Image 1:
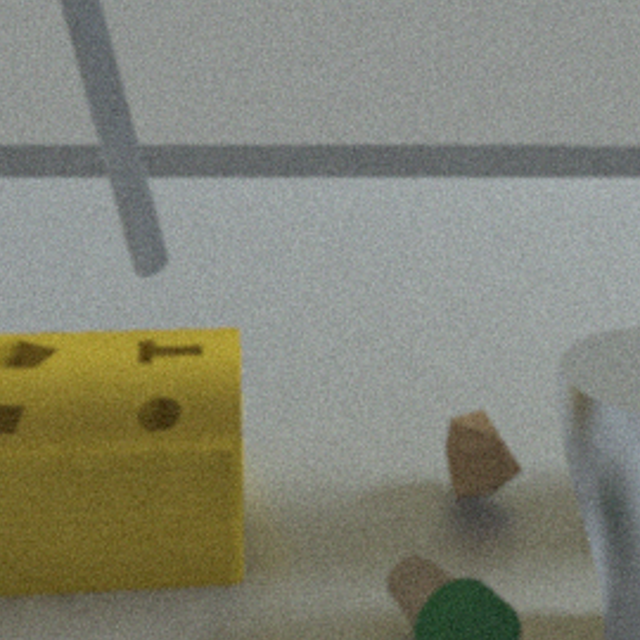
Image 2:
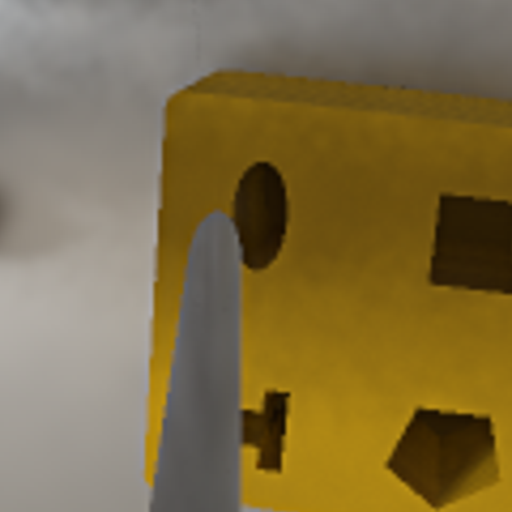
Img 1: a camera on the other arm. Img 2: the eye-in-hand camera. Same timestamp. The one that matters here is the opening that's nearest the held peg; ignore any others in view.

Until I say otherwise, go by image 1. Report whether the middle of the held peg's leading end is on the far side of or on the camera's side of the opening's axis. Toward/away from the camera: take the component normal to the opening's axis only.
Camera's side
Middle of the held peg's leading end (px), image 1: x=152, y=266
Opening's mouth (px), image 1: x=159, y=413
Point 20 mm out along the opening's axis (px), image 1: x=156, y=339
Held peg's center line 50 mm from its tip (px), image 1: x=97, y=64
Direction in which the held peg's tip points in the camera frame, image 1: [0.19, 0.93, 0.31]
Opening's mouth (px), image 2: x=259, y=217
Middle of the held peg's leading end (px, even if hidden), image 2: x=214, y=269
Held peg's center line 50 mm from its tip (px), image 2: x=202, y=414
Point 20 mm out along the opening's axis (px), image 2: x=238, y=245
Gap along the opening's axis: 40 mm
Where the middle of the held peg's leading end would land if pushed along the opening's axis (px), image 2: x=260, y=208
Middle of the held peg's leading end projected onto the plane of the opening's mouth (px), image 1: x=158, y=416
